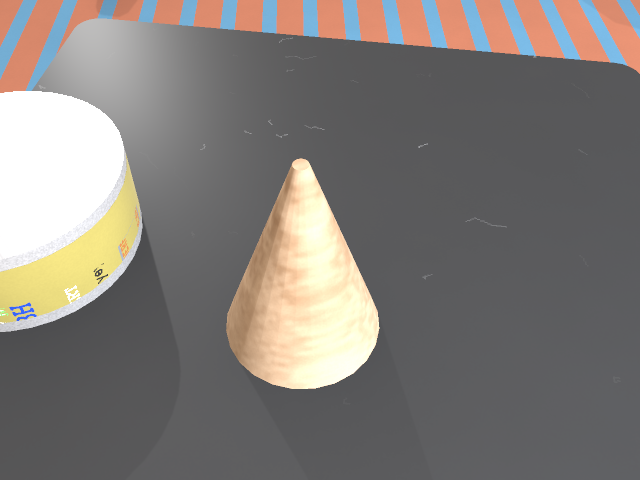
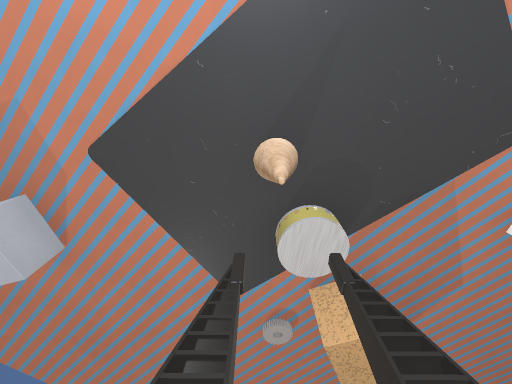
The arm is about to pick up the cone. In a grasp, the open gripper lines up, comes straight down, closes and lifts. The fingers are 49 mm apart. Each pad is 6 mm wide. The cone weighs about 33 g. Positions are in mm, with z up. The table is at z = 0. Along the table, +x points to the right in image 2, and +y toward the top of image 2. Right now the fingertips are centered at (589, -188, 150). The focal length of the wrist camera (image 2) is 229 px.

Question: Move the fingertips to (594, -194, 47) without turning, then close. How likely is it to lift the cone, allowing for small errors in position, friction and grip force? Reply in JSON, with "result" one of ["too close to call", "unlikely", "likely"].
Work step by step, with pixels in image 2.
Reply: Open fingertips: (255, 196) and (303, 196)
Their height above the table: 47 mm
Way in: clear.
Between the pads: nothing. They close 12 mm to the side of it.
Answer: {"result": "unlikely"}
